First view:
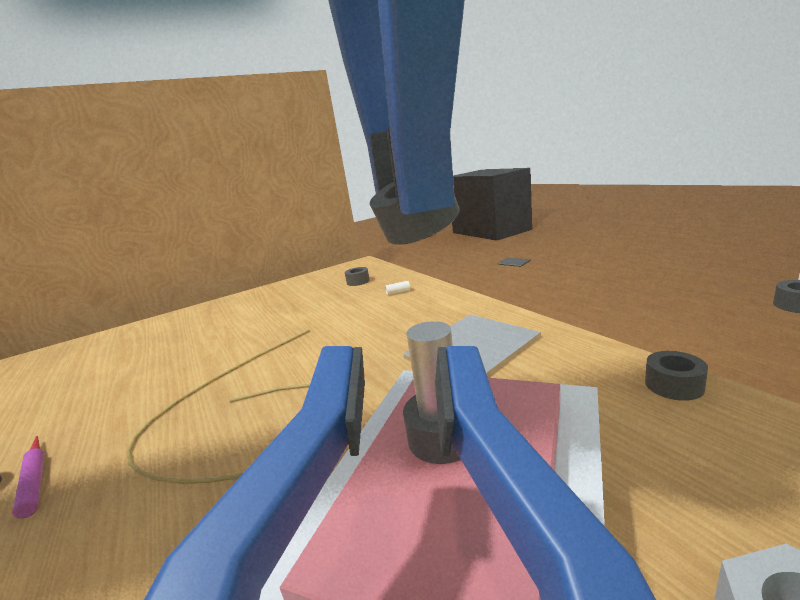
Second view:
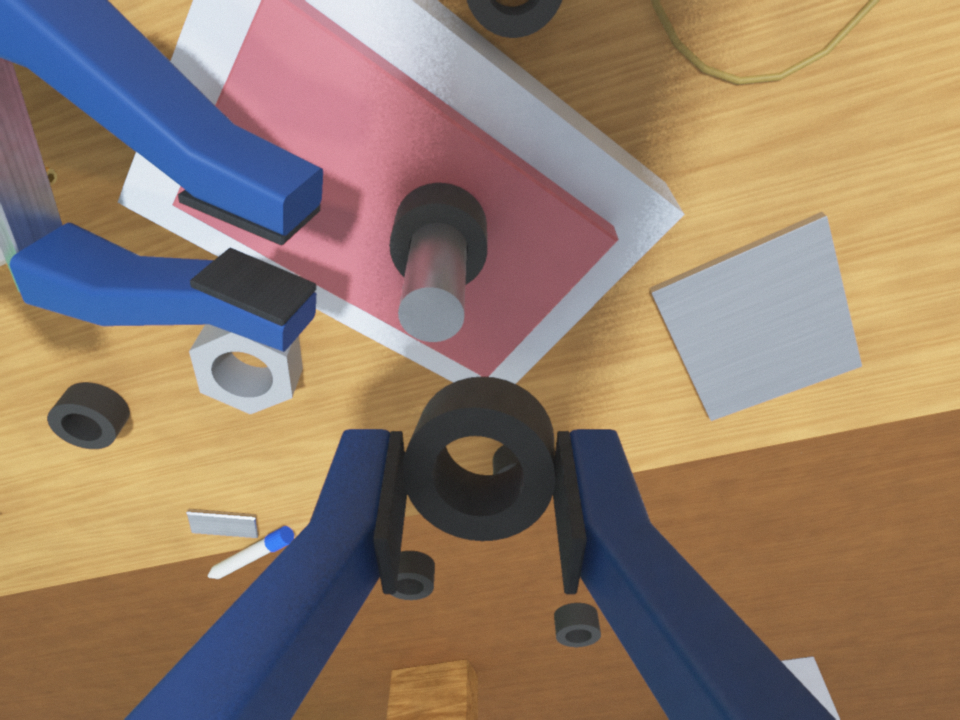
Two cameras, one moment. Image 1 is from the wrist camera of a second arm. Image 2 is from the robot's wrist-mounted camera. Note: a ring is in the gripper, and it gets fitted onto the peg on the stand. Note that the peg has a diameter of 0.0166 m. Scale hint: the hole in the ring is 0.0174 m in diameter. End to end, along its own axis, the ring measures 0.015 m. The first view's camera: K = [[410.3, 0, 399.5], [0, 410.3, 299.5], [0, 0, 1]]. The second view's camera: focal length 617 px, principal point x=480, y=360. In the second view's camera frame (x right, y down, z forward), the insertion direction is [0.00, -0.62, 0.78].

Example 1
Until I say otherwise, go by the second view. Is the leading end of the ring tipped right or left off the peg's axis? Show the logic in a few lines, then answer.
Leading end at x=485, y=439
10 mm back along its center line: x=480, y=463
If it were straight, that would be at x=485, y=475
The difference has a component of 6.1 px left
At about 5.06 px/mm, that's 6.1 / 5.06 = 1.2 mm
Its tail end leans asin(1.2 / 10) = 7° that way, so its leading end points right
Answer: right
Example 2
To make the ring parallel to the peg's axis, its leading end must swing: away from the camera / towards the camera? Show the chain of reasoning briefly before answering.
Leading end at x=485, y=439
10 mm back along its center line: x=480, y=463
If it were straight, that would be at x=485, y=475
The difference has a component of 10.0 px towards the camera
At about 3.41 px/mm, that's 10.0 / 3.41 = 2.9 mm
Its tail end leans asin(2.9 / 10) = 17° that way, so its leading end points away from the camera
Answer: towards
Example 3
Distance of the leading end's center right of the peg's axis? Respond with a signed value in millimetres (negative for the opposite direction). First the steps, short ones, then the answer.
Leading end at x=485, y=439, peg at x=431, y=315
Gap along the axis ≈ 36.9 mm
Pushed straight on, it lands at x=484, y=335
Its miss has a component of 54.0 px right
Scale that way ≈ 3.92 px/mm
Offset = 54.0 / 3.92 = 13.8 mm
Answer: 13.8
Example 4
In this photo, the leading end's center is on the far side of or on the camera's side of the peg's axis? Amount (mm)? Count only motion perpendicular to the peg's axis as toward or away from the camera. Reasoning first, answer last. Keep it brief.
The second view: leading end at x=485, y=439, peg at x=431, y=315
The first view: leading end at x=422, y=223, peg at x=428, y=330
Let g be the gap along the axis, d the offset away from the second view's camera, and s the offset to the right in the second view
s ≈ 13.8 mm
In the second view it looks 24.6 mm out along the axis: 0.57 g + 0.82 d - 0.06 s = 24.6
In the first view it looks 39.6 mm out along the axis: 0.9 g + 0.08 d + 0.42 s = 39.6
Solving: g = 37.1 mm, d = 5.2 mm
Answer: far side, 5.2 mm
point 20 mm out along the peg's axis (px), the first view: x=421, y=279
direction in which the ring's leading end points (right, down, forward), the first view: [0.40, 0.78, 0.48]
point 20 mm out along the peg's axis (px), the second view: x=425, y=365
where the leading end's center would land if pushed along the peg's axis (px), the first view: x=433, y=314
